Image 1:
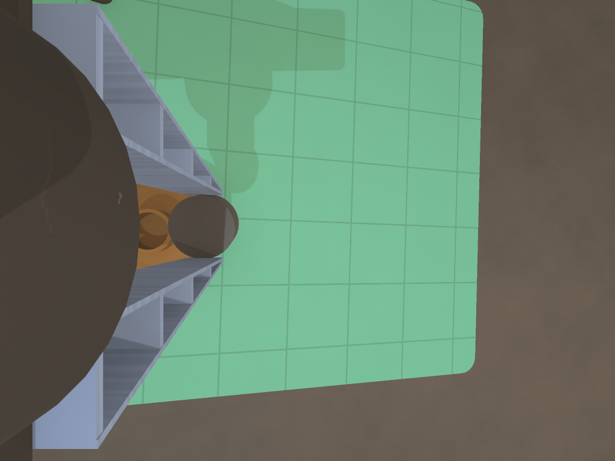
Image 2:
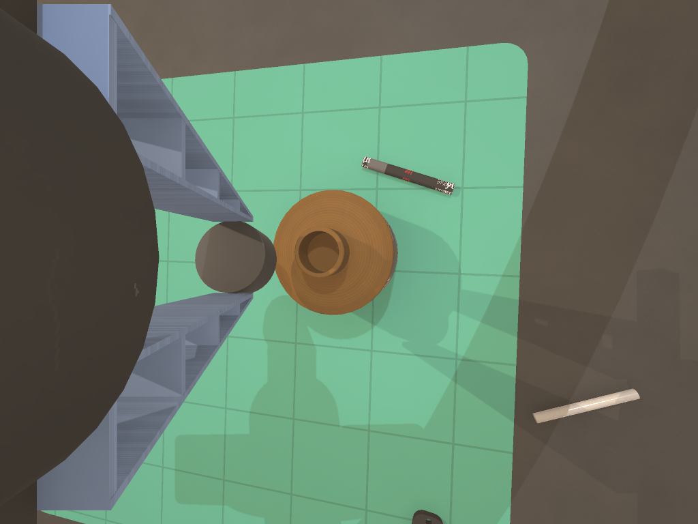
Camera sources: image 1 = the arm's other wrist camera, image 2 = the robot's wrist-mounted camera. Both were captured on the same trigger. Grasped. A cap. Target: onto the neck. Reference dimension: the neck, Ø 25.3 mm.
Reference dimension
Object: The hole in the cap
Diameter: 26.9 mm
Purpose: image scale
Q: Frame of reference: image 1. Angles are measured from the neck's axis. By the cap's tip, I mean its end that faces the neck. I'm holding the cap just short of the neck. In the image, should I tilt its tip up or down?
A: Down
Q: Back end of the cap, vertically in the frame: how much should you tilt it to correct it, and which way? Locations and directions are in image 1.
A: 10°, up
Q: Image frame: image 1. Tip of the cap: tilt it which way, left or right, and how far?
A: 6° to the left
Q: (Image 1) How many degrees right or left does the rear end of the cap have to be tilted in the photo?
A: 6° right.
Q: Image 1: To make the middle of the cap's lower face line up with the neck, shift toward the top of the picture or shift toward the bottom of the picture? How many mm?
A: down, 4.4 mm
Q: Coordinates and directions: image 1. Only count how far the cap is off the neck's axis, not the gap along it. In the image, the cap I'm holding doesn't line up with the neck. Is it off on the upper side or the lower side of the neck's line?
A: upper
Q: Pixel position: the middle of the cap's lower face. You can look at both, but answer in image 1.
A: [209, 223]
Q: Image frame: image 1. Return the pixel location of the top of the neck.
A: [147, 231]
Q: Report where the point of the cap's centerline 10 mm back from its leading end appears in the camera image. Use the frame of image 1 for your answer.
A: [204, 226]
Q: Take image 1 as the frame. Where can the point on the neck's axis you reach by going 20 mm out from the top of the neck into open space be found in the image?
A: [133, 231]
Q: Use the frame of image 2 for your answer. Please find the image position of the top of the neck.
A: [318, 252]
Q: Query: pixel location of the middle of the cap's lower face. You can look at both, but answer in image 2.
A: [244, 261]
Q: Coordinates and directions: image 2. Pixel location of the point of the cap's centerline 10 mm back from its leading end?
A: [235, 257]
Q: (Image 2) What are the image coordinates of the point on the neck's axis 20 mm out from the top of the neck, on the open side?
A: [304, 251]
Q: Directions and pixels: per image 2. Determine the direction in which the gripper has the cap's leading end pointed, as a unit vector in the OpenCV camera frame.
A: [0.11, 0.17, 0.98]
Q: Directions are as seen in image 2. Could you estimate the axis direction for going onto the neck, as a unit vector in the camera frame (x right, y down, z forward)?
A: [0.21, -0.01, 0.98]
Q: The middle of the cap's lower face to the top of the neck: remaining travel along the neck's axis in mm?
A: 10.3 mm
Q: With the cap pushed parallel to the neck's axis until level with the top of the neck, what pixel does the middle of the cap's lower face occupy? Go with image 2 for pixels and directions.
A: [255, 260]
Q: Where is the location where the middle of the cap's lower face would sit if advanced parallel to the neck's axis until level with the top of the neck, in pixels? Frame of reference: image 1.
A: [211, 223]
